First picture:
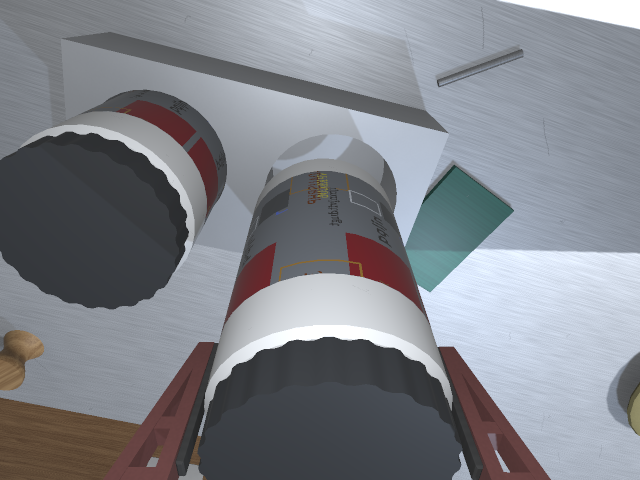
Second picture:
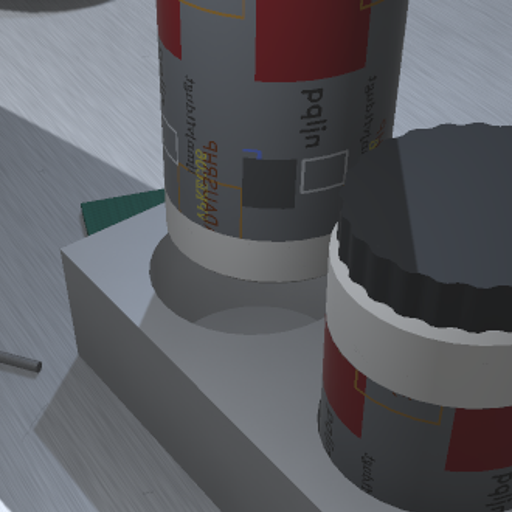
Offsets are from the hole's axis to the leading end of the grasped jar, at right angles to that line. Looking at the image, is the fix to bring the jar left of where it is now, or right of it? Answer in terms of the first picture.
The fix is to bring it right.
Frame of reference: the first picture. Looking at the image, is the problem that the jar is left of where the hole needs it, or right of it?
It's left of it.
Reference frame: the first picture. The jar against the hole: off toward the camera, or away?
away
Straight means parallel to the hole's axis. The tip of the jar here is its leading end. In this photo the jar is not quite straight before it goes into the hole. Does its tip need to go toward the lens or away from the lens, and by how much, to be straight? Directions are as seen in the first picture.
Away from the lens, 2.6°
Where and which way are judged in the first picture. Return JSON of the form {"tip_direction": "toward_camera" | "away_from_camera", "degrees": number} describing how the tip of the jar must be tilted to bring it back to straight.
{"tip_direction": "away_from_camera", "degrees": 2.6}
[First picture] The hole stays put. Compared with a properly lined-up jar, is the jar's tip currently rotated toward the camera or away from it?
The tip is rotated 2.6° toward the camera.
